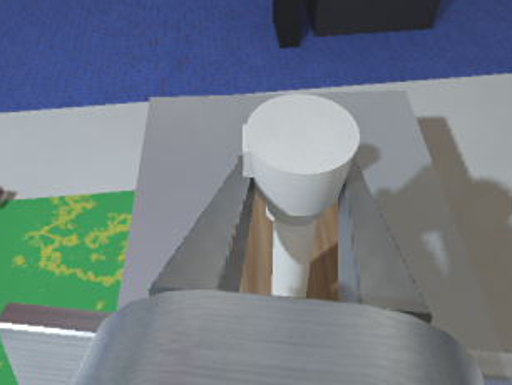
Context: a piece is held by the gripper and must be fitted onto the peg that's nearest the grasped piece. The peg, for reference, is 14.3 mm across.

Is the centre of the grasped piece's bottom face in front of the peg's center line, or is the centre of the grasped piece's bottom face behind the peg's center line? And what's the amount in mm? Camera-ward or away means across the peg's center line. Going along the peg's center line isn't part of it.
In front, 3 mm
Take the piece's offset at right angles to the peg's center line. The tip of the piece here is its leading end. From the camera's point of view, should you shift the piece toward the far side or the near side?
The far side
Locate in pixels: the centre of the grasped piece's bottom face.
(295, 202)
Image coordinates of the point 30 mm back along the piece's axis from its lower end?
(302, 134)
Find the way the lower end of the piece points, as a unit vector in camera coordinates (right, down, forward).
[-0.02, 0.68, 0.73]
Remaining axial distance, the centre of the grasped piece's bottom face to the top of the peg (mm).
12 mm
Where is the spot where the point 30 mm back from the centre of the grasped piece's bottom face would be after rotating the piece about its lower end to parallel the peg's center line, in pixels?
(301, 134)
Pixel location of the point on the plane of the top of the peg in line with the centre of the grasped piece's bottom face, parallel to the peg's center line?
(293, 223)
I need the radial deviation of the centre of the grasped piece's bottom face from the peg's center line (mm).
3 mm
